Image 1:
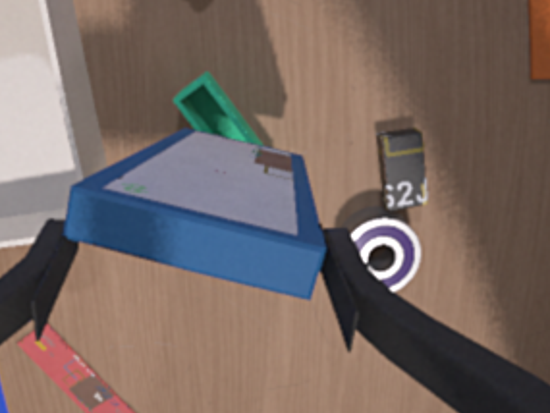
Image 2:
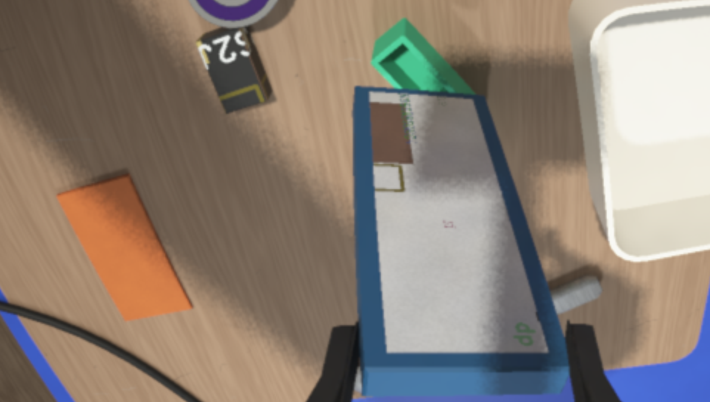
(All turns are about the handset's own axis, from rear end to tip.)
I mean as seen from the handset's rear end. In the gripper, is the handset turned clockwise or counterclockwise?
Clockwise

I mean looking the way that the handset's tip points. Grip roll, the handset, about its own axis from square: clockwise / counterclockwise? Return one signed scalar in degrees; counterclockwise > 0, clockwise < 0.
-10
